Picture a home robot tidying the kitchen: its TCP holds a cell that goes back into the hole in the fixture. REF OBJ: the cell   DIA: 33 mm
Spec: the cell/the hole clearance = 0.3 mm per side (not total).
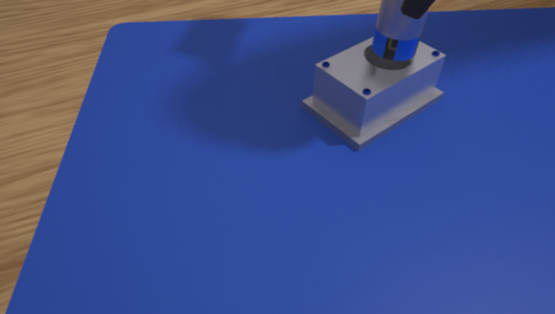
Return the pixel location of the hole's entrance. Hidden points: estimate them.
(388, 55)
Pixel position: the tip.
(393, 49)
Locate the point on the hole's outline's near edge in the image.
(385, 67)
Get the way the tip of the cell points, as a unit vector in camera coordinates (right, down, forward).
[-0.04, 0.71, 0.70]
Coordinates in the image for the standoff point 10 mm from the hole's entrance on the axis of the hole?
(391, 44)
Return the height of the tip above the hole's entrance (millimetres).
4.0 mm
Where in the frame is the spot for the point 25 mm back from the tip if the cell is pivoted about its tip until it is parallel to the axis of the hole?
(400, 18)
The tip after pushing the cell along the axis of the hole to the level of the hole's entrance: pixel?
(392, 53)
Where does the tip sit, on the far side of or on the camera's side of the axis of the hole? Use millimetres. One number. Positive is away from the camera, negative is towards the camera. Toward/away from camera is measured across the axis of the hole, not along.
3.2
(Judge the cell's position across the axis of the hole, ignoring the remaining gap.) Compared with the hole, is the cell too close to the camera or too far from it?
Too far
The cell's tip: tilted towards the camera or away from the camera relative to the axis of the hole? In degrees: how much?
towards, 2.1 degrees
